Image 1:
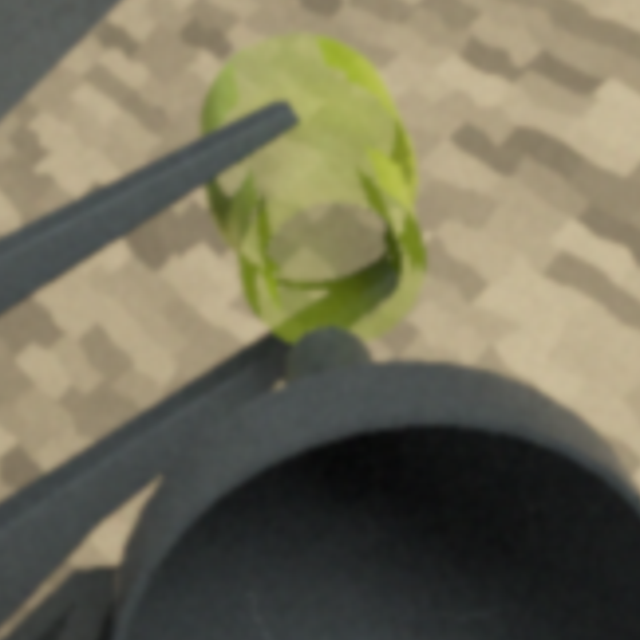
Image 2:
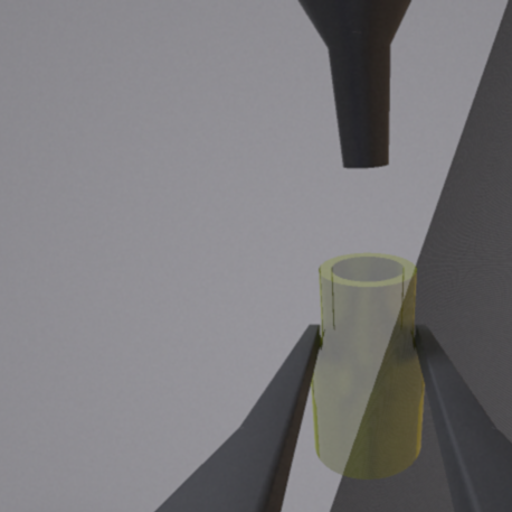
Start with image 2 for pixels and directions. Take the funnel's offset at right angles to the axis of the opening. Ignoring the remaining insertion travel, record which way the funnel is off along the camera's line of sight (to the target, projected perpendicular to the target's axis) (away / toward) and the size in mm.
Toward, 4 mm
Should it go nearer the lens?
No
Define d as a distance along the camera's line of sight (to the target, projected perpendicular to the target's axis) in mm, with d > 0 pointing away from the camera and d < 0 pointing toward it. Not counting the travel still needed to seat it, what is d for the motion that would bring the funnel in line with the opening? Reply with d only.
4
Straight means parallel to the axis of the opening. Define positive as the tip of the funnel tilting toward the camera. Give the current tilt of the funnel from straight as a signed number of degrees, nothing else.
2.1
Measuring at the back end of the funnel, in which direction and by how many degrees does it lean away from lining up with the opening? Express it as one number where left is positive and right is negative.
+3.2°
